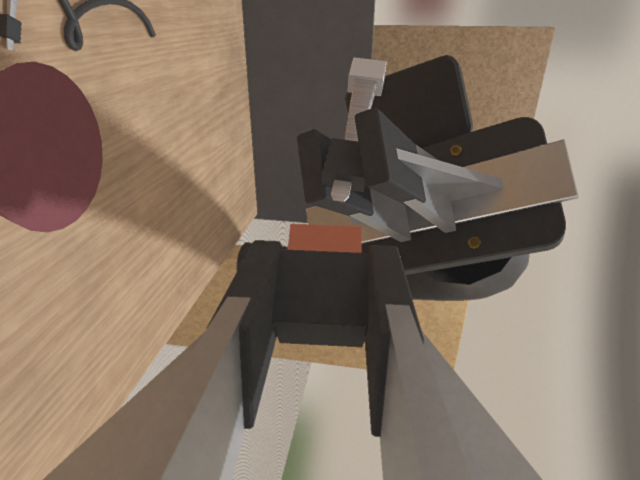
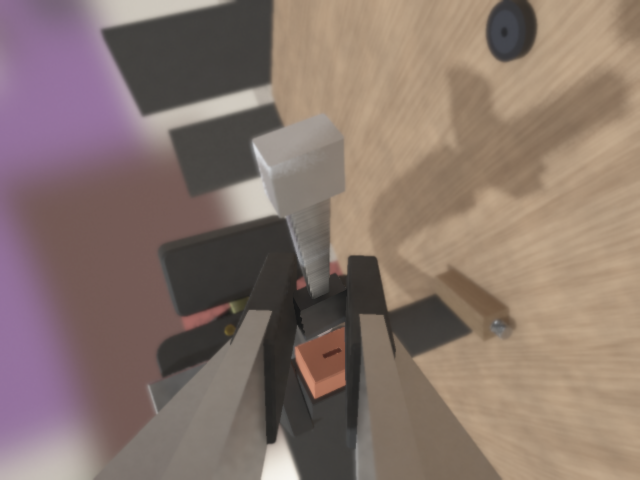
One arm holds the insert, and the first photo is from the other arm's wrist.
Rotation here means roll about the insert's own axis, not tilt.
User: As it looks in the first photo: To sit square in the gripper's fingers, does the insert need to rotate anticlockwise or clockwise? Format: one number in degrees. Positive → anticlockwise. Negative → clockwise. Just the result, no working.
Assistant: 29
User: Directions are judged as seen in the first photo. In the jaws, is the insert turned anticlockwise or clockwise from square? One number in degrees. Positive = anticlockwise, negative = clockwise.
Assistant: -29
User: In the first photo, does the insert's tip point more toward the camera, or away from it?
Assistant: toward
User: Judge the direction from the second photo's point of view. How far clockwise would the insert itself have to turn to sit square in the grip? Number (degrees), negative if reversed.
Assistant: 29
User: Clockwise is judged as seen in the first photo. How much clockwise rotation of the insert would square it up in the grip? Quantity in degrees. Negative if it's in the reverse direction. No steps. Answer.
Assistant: -29
